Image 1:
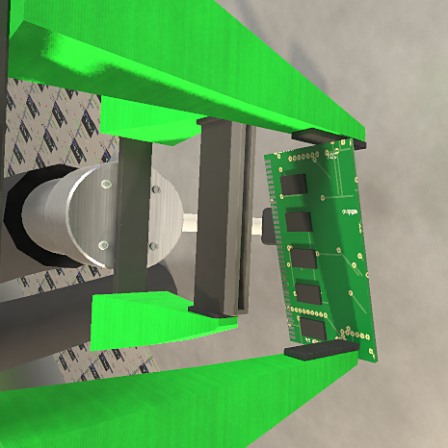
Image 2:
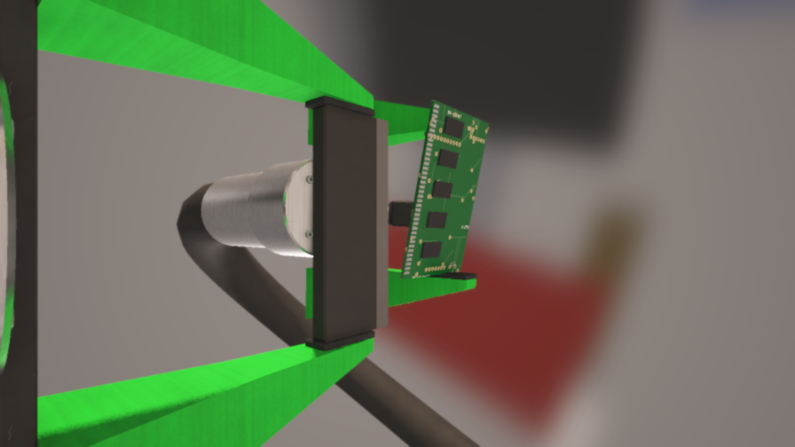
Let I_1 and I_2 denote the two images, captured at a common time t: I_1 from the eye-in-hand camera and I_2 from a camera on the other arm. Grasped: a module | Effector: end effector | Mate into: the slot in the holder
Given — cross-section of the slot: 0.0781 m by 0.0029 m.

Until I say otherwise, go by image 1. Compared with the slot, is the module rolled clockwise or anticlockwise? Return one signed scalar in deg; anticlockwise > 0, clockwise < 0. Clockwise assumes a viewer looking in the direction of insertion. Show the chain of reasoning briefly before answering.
Across its leading end, its midline runs from (265, 159) to (290, 336)
Matched to the slot, that would run from (281, 160) to (275, 340)
So it's rolled about 12° anticlockwise
Answer: +12

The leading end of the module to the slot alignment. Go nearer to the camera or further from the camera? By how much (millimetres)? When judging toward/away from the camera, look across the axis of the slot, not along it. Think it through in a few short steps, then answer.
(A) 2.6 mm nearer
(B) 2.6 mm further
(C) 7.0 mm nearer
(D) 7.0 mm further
Leading end at (278, 250), slot at (245, 216)
Gap along the axis ≈ 13.8 mm
Pushed straight in, it lands at (258, 248)
Its miss has a component of 14.3 px further from the camera
Scale that way ≈ 2.05 px/mm
Offset = 14.3 / 2.05 = 7.0 mm
Answer: C

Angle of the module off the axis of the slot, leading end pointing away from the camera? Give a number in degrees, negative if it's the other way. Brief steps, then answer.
If it were straight, the module would be seen about 37° from end-on
It's seen about 35° from end-on
Its back end leans 37 - 35 = 2° nearer to the camera, so its leading end points further from the camera
Answer: +2

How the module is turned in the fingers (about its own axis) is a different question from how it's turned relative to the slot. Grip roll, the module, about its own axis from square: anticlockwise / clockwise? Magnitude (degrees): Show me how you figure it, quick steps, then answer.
Across its leading end, its midline runs from (265, 159) to (290, 336)
Square in the fingers, that would run from (281, 160) to (275, 340)
So it's rolled about 12° anticlockwise
Answer: anticlockwise, 12°

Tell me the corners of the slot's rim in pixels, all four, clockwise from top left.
(246, 122), (252, 123), (244, 308), (238, 309)

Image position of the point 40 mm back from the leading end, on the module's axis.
(346, 253)

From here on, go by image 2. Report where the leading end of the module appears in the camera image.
(416, 191)

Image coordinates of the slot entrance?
(382, 223)

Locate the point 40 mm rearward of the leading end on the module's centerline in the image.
(464, 197)

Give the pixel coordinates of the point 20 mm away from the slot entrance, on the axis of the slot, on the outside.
(412, 223)

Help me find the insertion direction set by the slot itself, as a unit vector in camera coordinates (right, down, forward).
[-0.66, 0.00, -0.75]

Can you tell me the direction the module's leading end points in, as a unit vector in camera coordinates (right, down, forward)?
[-0.63, -0.02, -0.77]

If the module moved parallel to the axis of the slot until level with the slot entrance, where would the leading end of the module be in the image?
(395, 189)

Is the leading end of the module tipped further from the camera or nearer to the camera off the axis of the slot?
nearer

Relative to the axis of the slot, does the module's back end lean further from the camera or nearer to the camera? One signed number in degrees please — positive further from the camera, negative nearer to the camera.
+2
